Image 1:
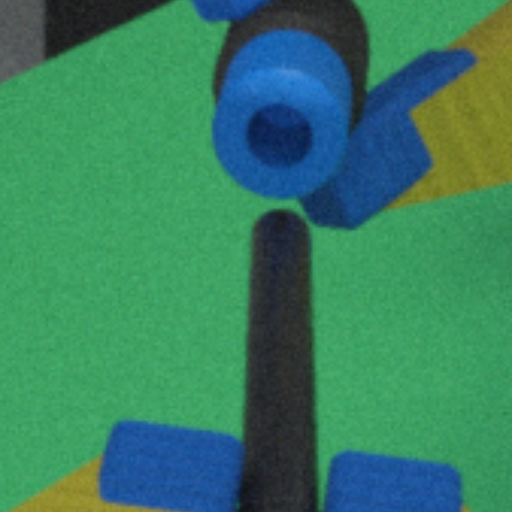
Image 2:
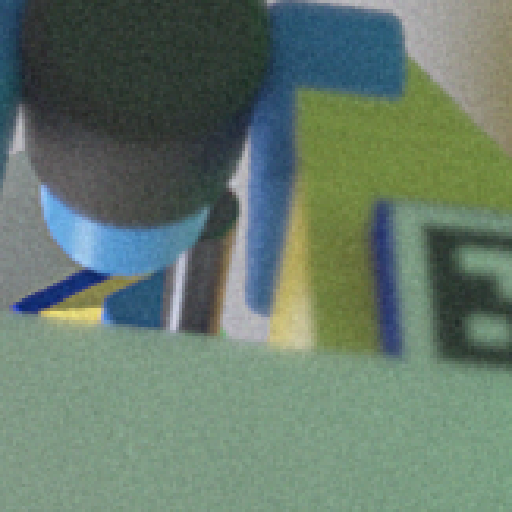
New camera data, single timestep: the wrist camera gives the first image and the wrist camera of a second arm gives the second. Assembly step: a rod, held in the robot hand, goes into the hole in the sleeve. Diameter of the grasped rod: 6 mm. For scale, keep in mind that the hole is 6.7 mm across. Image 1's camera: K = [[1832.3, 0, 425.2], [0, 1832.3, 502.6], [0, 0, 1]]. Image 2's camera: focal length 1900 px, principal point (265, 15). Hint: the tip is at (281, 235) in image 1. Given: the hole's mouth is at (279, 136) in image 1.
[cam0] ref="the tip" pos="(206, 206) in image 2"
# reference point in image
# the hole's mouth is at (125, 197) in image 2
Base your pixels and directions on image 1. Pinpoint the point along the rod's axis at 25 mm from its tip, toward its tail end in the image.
(280, 343)
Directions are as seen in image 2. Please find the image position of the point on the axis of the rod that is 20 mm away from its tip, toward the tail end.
(195, 288)
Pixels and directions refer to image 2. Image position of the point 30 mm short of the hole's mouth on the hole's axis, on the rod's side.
(111, 303)
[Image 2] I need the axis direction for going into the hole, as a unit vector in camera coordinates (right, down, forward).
[0.11, -0.43, -0.90]
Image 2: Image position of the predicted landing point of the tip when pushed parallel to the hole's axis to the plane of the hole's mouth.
(214, 175)
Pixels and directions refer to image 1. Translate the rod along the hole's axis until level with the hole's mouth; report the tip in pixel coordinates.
(286, 207)
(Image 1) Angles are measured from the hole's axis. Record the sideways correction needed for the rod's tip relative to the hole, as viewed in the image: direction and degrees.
Right, 4°
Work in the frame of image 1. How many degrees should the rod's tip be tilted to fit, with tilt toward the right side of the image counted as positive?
4°
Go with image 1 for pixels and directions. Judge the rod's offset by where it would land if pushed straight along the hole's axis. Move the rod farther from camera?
No
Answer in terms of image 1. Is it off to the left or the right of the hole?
right
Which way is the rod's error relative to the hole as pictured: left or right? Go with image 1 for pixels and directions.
Right
